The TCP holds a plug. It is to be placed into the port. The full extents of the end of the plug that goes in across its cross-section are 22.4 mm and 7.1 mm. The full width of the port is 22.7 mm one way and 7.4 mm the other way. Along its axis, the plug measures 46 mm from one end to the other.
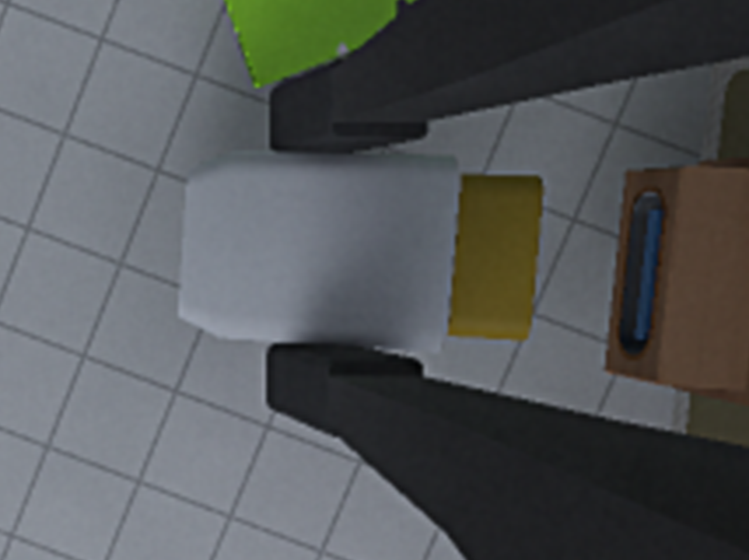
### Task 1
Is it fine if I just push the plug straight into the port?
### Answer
No. Swing the plug's rear end 16° to the near side, pivoting on its tip. Move the plug 1.3 mm toward the bottom of the picture and 3.4 mm to the far side. Then slide it straight in.

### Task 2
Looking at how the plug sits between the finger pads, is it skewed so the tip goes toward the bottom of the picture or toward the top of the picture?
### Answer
Down
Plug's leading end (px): (532, 258)
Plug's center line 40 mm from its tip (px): (228, 244)
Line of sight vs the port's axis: 61°
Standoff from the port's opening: 16.4 mm
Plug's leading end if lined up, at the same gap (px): (520, 267)
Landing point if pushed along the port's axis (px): (656, 265)
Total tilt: 16°
